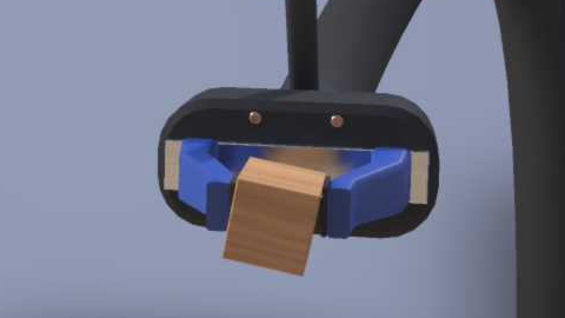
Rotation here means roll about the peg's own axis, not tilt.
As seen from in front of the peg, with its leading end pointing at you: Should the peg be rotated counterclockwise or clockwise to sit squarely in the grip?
counterclockwise
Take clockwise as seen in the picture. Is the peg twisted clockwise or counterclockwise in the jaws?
clockwise
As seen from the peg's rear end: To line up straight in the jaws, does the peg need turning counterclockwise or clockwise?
clockwise
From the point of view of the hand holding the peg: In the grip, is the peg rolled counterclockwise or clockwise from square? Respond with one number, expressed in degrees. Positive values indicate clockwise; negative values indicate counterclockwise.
-10
